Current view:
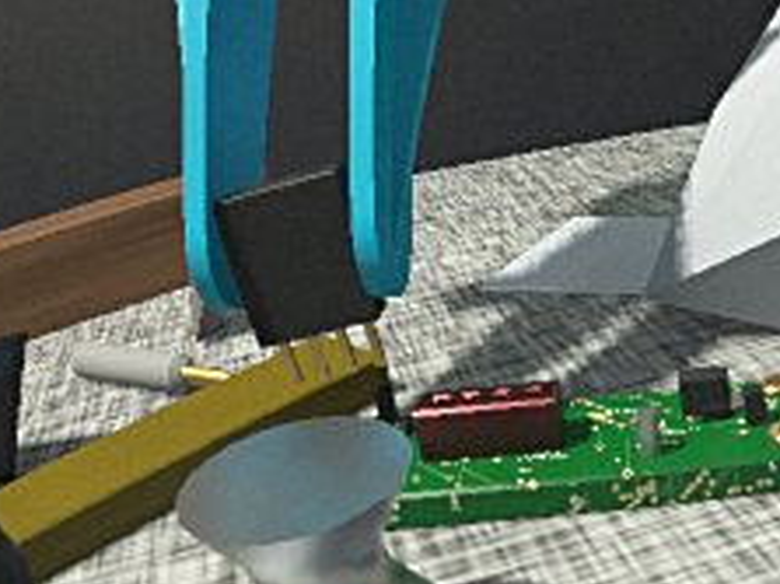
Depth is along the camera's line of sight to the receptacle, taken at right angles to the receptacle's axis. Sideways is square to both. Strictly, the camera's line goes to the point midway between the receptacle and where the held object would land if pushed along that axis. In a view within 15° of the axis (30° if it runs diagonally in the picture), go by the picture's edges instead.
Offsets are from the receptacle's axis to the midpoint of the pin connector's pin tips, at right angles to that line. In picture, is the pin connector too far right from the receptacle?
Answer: No

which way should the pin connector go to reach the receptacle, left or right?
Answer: right

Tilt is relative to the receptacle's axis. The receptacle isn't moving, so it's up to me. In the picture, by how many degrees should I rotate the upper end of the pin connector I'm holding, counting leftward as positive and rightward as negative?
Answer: -7°
